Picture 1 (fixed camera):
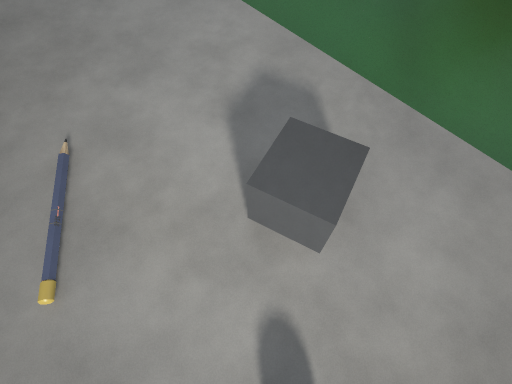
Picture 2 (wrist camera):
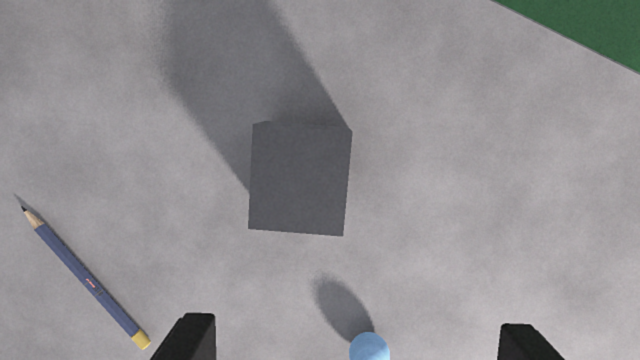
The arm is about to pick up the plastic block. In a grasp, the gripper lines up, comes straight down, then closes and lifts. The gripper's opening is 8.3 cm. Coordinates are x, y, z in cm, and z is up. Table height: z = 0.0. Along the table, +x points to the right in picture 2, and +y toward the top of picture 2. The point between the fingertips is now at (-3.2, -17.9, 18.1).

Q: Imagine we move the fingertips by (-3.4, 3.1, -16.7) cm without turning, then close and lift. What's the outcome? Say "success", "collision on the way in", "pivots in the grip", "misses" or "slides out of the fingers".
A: success

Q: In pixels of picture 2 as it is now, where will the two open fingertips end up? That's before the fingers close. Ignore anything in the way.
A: (232, 165) and (351, 168)
